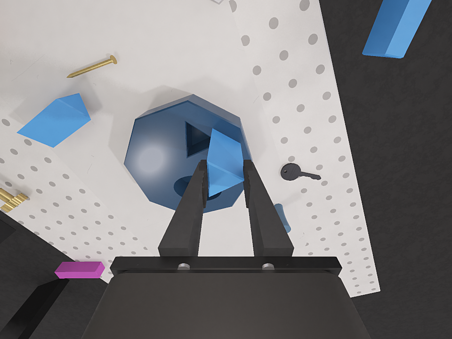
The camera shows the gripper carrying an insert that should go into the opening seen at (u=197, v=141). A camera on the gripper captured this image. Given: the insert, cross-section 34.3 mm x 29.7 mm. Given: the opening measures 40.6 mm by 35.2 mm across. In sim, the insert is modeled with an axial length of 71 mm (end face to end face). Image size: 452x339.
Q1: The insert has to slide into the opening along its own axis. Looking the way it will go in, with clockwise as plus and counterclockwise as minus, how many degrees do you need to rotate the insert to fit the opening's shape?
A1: +4°

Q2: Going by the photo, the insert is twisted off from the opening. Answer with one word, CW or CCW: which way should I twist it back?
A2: CW
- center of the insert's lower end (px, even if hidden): [222, 143]
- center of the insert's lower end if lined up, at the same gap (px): [197, 141]
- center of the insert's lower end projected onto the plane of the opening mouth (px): [222, 142]
